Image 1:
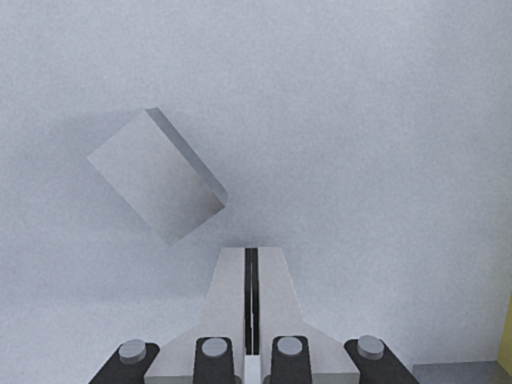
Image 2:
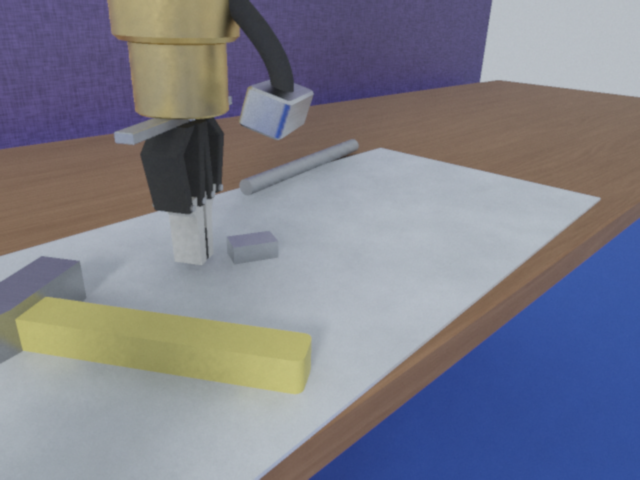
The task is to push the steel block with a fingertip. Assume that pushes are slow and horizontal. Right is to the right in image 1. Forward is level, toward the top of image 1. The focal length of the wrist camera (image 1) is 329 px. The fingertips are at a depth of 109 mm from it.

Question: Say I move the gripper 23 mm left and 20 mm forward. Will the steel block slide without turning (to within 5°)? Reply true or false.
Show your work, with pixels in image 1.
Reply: The push goes from (251, 275) to (177, 221).
In image 1, it goes mostly left.
The center of mass is at (163, 177).
The push's line passes below the center of mass.
Pushing left, below the center of mass, turns it clockwise.
Answer: false
